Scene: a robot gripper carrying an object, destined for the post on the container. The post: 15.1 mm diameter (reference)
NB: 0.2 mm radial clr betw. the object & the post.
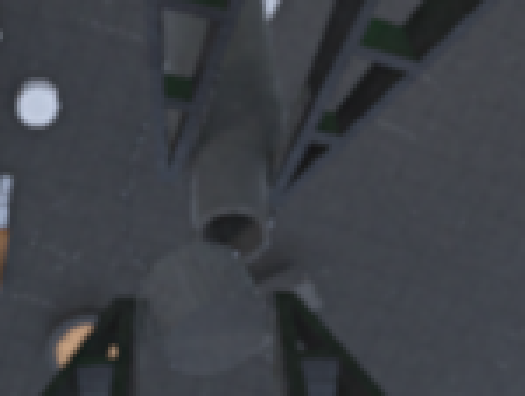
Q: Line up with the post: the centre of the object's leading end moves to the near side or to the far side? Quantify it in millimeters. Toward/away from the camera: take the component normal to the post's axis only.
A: Far side, 1 mm

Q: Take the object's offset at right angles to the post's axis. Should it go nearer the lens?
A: No

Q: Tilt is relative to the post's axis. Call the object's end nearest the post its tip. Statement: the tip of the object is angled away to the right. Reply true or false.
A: false

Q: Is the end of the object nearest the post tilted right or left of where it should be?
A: left
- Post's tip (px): (232, 236)
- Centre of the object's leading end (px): (192, 283)
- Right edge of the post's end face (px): (271, 235)
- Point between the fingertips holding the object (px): (205, 303)
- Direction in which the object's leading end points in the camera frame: [-0.34, -0.69, 0.64]
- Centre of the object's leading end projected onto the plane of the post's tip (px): (191, 233)
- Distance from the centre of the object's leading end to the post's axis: 8 mm
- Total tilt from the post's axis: 19°
